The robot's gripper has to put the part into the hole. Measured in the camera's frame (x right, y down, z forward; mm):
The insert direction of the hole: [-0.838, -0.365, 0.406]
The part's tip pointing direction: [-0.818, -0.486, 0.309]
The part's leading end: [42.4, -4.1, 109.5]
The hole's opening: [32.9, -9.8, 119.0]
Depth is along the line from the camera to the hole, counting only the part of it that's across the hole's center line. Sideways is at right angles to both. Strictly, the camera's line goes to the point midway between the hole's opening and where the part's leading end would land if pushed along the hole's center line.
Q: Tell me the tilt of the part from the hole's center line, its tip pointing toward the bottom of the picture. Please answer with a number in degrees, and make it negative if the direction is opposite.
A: -8
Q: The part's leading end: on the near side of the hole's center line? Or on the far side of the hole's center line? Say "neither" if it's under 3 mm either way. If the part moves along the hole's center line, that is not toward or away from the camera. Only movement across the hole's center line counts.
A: Near side
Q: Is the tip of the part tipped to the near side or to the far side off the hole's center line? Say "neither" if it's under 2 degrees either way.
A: Near side
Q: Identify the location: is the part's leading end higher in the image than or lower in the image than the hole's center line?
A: Lower
